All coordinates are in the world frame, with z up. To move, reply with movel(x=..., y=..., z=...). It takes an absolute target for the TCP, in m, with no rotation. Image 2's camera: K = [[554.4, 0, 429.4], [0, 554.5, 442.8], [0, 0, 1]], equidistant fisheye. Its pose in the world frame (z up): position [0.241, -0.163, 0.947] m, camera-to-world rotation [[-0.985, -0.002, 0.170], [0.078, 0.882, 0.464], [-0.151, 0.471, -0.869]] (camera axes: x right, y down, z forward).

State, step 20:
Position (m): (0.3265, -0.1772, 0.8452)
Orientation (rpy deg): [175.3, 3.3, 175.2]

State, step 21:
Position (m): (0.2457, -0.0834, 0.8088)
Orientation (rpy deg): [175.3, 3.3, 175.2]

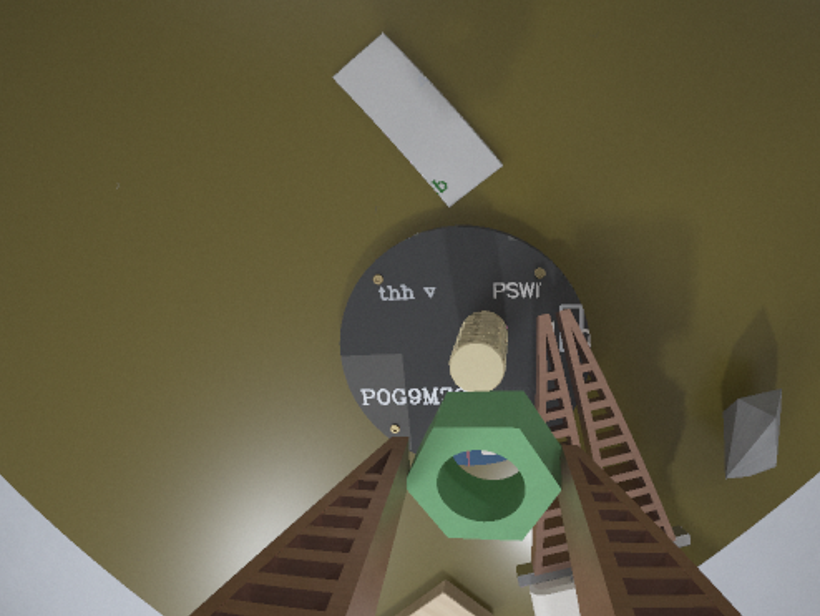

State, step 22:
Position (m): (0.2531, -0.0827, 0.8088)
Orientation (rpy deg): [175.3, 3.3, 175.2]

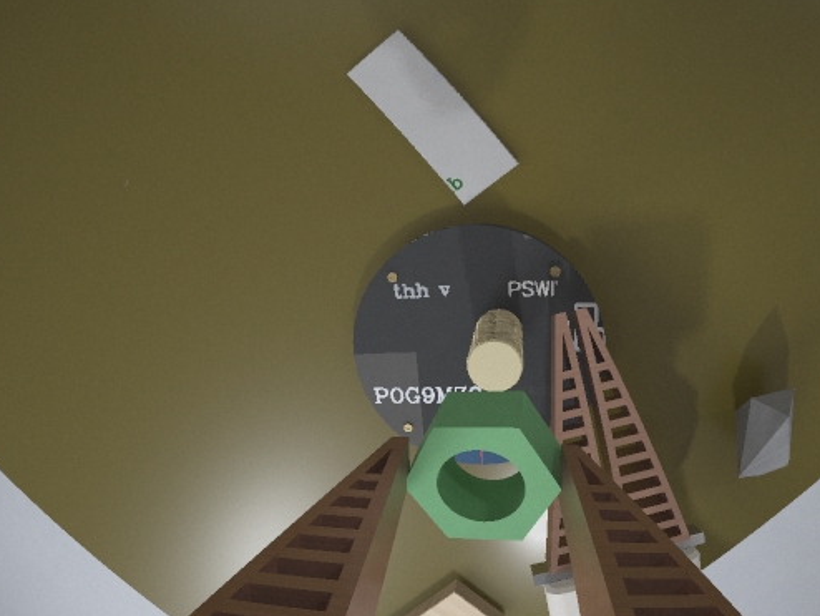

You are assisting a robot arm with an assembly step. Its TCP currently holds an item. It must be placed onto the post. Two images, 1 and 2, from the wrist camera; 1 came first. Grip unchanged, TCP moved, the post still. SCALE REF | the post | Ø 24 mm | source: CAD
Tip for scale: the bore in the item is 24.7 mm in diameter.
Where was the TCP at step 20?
(0.3265, -0.1772, 0.8452)

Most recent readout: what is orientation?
[175.3, 3.3, 175.2]

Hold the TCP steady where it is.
movel(x=0.2531, y=-0.0827, z=0.8088)

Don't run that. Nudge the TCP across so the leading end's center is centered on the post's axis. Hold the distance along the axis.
movel(x=0.2546, y=-0.0841, z=0.8088)
